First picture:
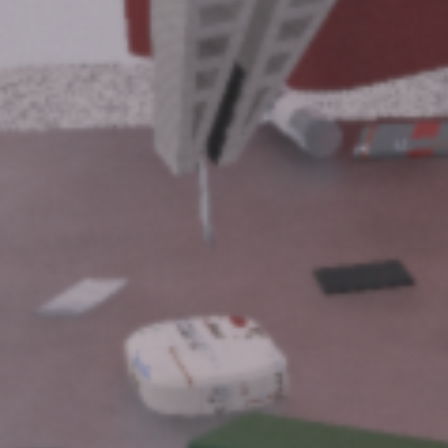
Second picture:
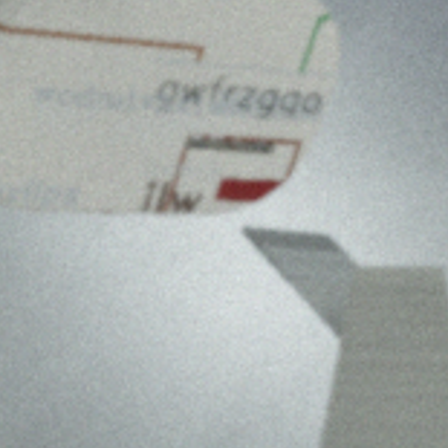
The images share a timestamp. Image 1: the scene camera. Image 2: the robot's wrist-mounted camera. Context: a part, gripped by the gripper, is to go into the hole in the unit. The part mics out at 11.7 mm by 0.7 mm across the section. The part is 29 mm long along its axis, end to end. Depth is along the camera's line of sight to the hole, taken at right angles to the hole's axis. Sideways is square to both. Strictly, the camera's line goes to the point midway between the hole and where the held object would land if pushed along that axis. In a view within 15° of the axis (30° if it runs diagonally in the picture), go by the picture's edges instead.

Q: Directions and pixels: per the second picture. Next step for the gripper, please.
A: Roll the part 4° counterclockwise, as seen from its rear end. Move the part 2.2 mm right and 4.9 mm away from the camera. Then guide it straight in.

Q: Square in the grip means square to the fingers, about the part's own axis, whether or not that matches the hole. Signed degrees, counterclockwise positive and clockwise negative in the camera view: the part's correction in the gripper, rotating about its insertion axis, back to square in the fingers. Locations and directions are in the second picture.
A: 28°

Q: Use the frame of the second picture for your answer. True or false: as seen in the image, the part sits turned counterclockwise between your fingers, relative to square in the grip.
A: False
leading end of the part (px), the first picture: (208, 243)
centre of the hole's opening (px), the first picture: (217, 330)
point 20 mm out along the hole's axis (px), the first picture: (209, 241)
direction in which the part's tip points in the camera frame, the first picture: [0.09, 0.97, 0.20]
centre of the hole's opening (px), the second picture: (231, 147)
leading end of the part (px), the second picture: (285, 232)
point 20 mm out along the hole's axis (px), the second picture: (317, 236)
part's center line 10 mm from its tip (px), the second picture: (333, 284)
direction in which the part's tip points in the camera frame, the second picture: [-0.53, -0.55, 0.65]
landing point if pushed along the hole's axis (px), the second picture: (196, 137)
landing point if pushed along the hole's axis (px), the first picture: (217, 337)
